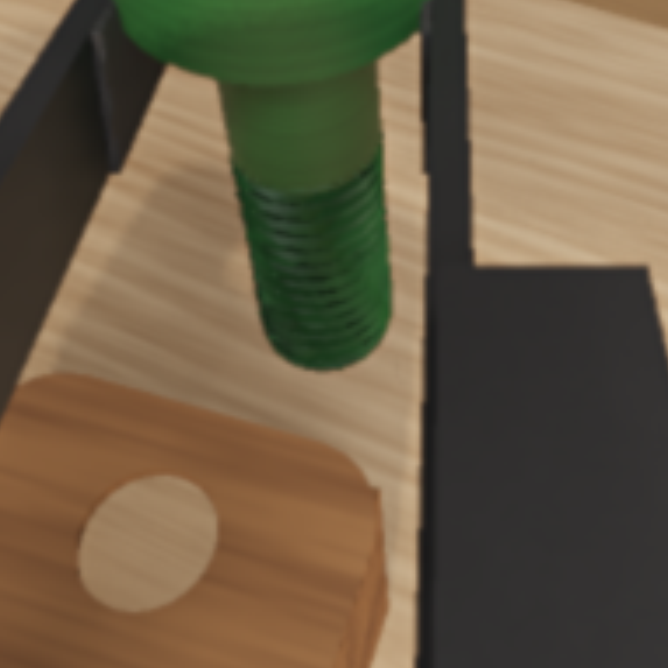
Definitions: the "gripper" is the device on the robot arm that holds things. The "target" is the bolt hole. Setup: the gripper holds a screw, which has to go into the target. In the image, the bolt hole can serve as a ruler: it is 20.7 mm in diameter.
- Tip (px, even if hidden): (327, 315)
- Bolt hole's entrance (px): (147, 537)
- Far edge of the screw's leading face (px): (312, 266)
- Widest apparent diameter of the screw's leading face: 123 px
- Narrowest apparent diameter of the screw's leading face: 105 px
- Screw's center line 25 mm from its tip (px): (315, 211)
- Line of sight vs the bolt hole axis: 26 degrees
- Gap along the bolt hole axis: 24.2 mm
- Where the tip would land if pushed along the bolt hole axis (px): (337, 397)
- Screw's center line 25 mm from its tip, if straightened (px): (315, 211)

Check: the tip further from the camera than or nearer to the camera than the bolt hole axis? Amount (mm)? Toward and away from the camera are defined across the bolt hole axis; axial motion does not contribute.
Further, 12.1 mm

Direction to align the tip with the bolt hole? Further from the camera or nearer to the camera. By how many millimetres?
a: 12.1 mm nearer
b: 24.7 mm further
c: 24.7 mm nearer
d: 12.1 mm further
a

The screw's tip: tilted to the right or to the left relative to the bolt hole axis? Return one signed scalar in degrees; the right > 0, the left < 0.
0
